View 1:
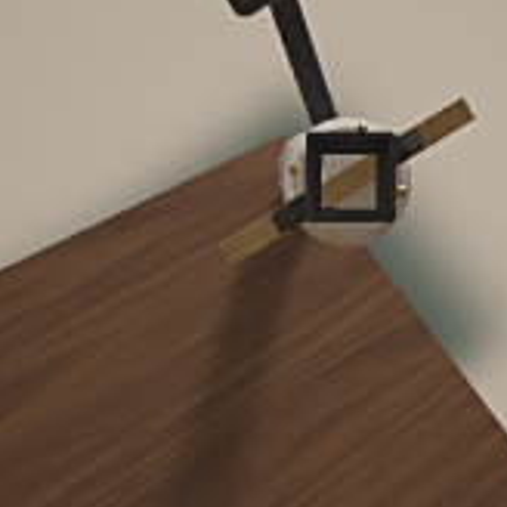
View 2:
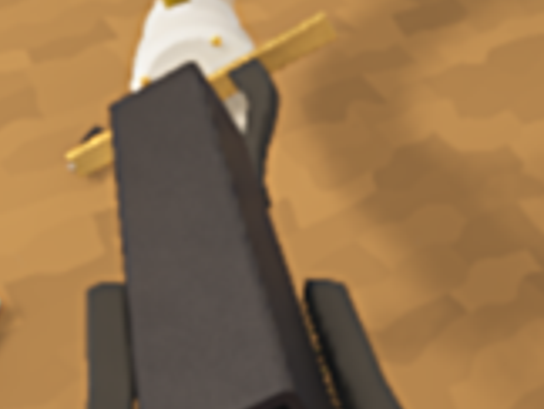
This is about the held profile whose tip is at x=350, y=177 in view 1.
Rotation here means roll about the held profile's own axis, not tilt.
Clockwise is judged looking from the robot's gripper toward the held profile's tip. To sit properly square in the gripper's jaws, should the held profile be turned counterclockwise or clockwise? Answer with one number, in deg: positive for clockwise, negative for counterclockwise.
32
